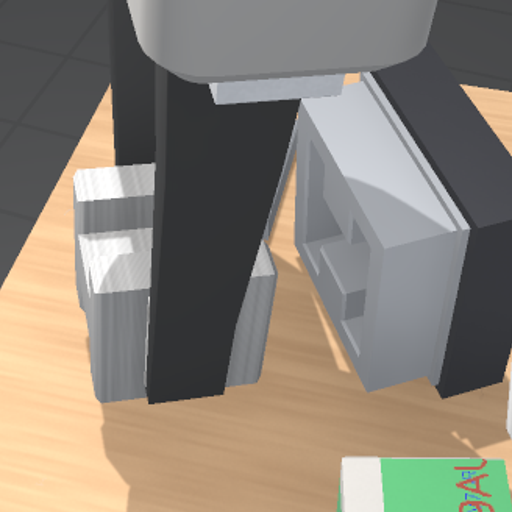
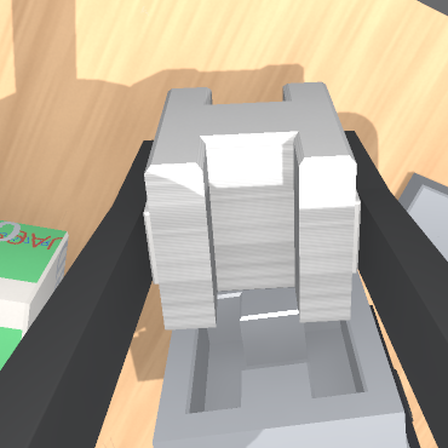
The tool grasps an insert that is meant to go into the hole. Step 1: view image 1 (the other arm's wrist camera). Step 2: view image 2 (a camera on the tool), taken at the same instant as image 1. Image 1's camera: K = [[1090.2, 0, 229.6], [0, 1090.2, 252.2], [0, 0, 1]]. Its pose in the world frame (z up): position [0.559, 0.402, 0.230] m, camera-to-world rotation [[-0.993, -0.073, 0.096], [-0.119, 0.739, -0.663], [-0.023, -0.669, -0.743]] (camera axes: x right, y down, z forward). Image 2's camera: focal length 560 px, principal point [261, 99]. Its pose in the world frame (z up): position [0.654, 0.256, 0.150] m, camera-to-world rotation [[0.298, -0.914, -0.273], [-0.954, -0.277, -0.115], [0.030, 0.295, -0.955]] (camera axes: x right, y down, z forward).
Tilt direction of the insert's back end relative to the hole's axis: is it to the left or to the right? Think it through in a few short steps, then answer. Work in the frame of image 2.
Leading end at [255, 267]
30 mm back along its center line: [250, 158]
If it were straight, that would be at [238, 153]
The difference has a component of 10.8 px to the right
At about 4.49 px/mm, that's 10.8 / 4.49 = 2.4 mm
Its back end leans asin(2.4 / 30) = 5° that way, so its leading end points to the left
Answer: right
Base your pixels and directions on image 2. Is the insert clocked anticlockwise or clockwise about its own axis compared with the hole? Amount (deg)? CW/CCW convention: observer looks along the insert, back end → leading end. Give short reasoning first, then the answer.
Across its leading end, its midline runs from [179, 271] to [330, 263]
Matched to the hole, that would run from [179, 270] to [330, 263]
So it's rolled about 0°
Answer: 0 degrees
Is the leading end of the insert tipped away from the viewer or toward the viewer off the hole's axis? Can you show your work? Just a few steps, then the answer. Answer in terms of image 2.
If it were straight, the insert would be seen about 56° from end-on
It's seen about 50° from end-on
Its back end leans 56 - 50 = 6° toward the viewer, so its leading end points away from the viewer
Answer: away
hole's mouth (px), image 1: [332, 245]
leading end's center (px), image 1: [250, 269]
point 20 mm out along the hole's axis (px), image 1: [255, 265]
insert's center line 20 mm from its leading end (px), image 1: [168, 278]
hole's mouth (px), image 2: [272, 338]
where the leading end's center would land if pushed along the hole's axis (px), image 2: [266, 340]
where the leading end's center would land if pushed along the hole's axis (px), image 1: [335, 248]
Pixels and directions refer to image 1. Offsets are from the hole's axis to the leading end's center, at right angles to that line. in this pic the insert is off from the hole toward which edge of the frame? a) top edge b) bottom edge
b
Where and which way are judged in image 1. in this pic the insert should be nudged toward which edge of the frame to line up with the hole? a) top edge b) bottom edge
a
